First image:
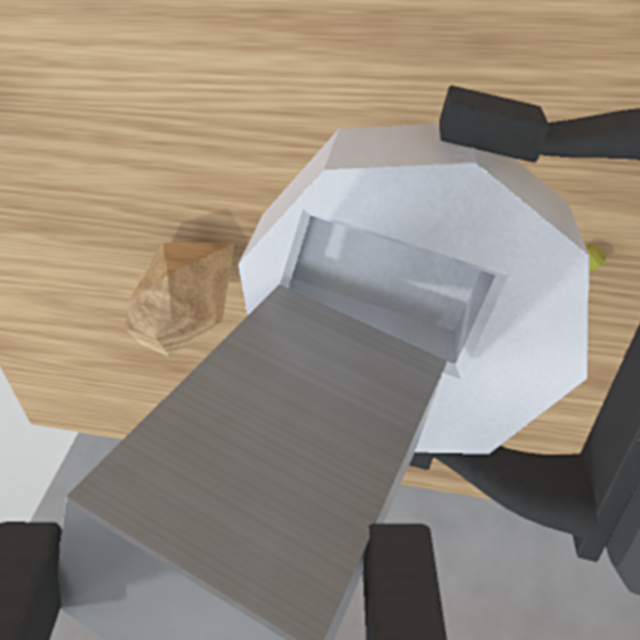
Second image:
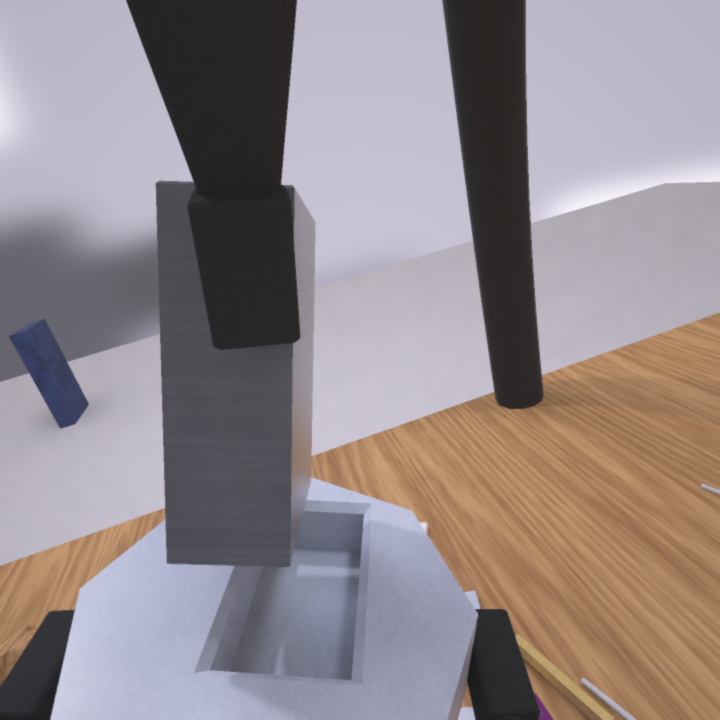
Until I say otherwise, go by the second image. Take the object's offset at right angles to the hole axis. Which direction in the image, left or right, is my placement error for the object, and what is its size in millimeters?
Left, 9.5 mm

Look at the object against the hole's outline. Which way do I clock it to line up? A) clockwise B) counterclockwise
A

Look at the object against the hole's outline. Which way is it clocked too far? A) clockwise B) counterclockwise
B

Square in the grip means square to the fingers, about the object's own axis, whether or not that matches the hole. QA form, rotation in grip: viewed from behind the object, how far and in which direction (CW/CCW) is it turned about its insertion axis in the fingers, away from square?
13° CW

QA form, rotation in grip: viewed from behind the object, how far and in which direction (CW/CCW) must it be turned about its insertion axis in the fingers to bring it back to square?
13° CCW

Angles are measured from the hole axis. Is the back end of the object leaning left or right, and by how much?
Right, 4°

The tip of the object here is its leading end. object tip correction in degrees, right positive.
4

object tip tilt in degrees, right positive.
-4

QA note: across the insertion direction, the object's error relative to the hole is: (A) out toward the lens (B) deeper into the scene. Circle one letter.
B

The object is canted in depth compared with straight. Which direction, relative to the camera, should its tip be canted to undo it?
Away from the camera

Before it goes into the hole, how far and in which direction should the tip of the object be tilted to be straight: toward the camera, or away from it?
15° away from the camera
